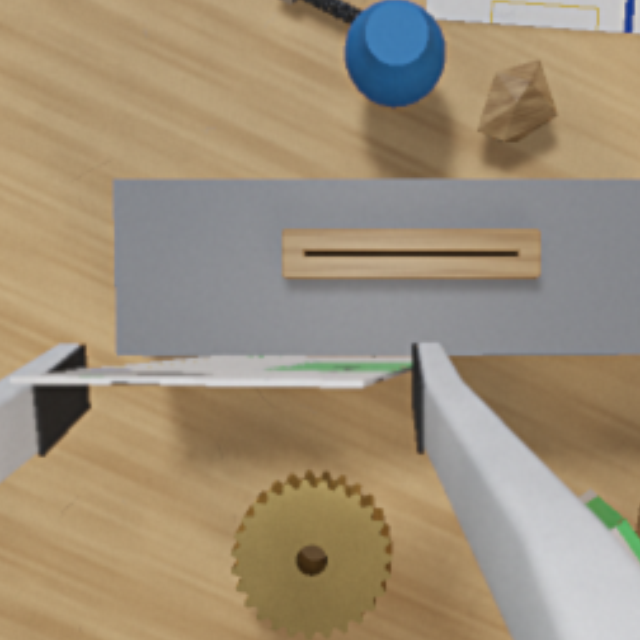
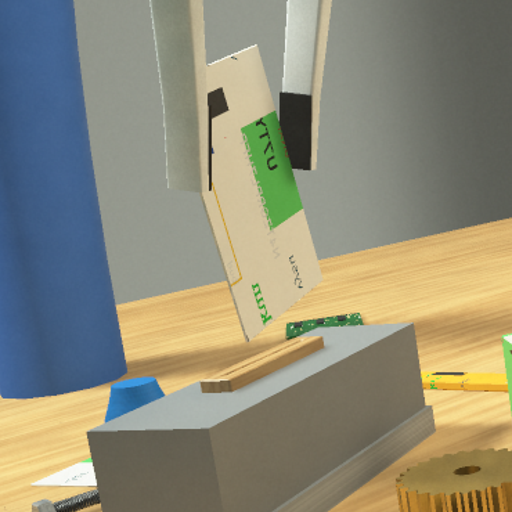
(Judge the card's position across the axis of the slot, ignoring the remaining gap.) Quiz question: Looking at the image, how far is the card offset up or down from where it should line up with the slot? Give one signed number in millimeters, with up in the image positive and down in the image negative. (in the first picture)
-25 mm

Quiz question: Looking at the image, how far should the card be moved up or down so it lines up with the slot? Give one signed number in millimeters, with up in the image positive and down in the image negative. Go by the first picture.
+25 mm

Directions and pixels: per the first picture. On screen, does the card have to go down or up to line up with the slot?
Up

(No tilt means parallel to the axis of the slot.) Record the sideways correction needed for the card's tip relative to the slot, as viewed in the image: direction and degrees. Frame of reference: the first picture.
Left, 11°

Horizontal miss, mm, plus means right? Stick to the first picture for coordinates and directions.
-21 mm
